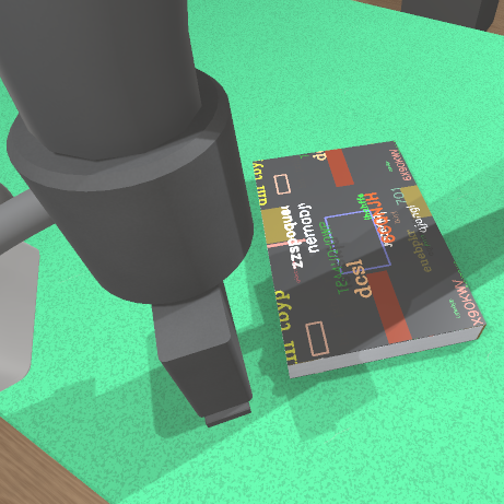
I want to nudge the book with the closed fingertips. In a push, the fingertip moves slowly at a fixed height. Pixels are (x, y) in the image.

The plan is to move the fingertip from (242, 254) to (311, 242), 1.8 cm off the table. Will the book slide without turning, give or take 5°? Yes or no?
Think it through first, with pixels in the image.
In the image, it goes mostly right.
The center of mass is at (351, 239). Projected to the push's height, it's at (351, 234).
The push's line passes through the center of mass.
Pushing right, through the center of mass, slides it with almost no turn.
Answer: Yes
